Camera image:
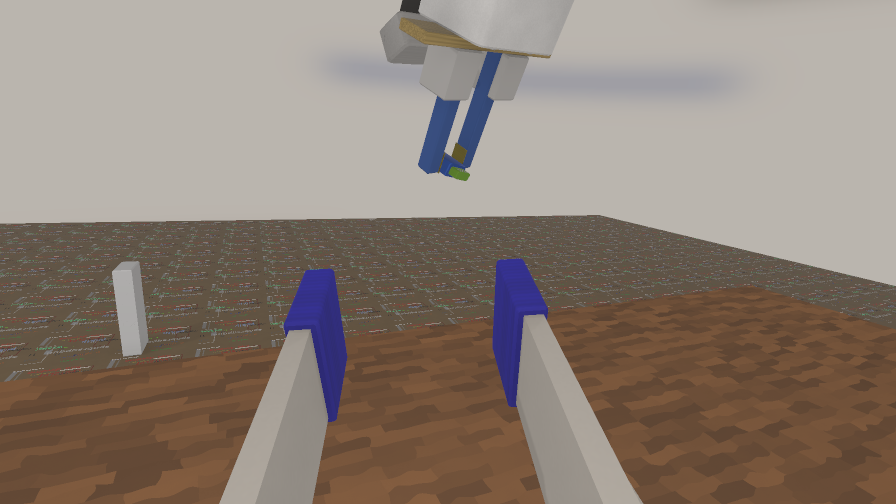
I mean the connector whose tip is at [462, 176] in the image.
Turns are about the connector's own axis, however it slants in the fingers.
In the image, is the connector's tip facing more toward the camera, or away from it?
toward
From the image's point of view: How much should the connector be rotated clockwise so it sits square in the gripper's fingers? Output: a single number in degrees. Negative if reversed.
-16.7
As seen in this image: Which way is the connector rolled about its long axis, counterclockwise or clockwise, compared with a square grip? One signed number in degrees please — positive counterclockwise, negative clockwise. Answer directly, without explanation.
-16.7
